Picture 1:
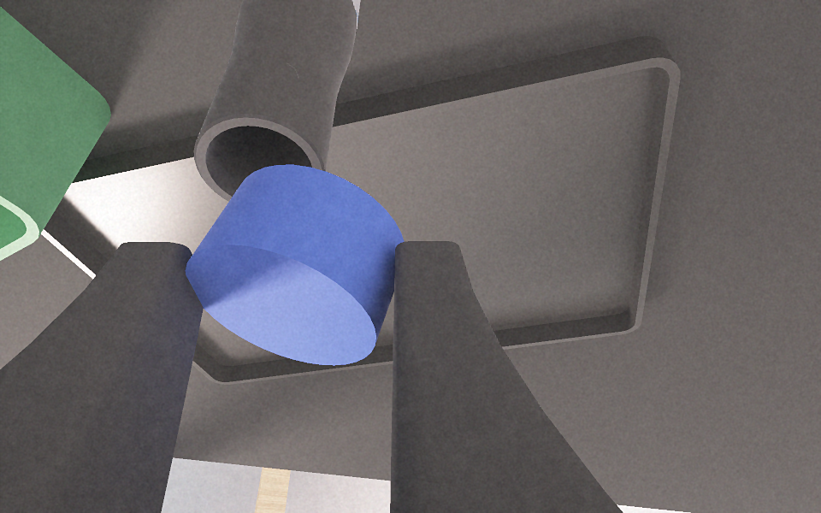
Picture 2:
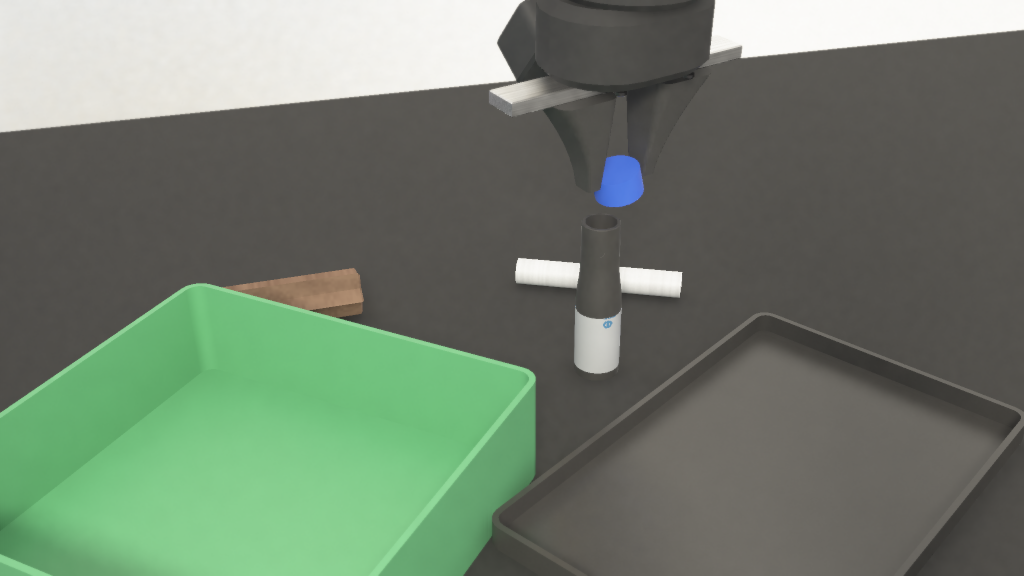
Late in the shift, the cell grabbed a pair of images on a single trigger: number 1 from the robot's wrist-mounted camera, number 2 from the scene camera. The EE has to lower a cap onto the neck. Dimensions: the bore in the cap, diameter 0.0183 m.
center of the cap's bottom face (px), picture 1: [321, 232]
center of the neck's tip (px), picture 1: [260, 169]
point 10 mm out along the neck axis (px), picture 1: [245, 224]
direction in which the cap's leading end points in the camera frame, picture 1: [0.26, -0.75, 0.61]
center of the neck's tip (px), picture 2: [601, 221]
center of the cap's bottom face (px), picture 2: [619, 192]
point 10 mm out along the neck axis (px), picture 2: [602, 200]
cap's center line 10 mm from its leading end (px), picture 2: [615, 173]
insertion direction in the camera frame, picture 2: [0.00, 0.87, 0.50]
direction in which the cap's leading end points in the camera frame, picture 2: [0.21, 0.75, 0.62]
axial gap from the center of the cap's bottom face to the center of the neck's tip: 11.1 mm
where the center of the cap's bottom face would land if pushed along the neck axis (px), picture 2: [618, 216]
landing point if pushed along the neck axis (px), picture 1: [329, 170]

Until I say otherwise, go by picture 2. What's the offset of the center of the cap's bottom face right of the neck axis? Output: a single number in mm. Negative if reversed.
7.1

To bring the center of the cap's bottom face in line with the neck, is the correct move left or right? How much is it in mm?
7.1 mm left

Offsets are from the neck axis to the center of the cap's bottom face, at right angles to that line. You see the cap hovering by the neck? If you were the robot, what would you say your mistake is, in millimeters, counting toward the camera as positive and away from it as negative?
-5.7 mm

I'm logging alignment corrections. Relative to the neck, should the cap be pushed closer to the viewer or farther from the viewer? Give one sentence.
It should be pushed closer to the viewer.

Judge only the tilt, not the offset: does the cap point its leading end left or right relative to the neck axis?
right

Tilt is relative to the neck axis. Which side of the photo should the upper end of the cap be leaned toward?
The right.

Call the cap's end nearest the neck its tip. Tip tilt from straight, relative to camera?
11° away from the camera.

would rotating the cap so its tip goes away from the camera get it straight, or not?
no

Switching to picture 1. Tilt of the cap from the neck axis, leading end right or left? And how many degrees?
14 degrees right

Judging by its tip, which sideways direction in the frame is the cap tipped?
Right

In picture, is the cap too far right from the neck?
Yes

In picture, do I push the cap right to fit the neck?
No
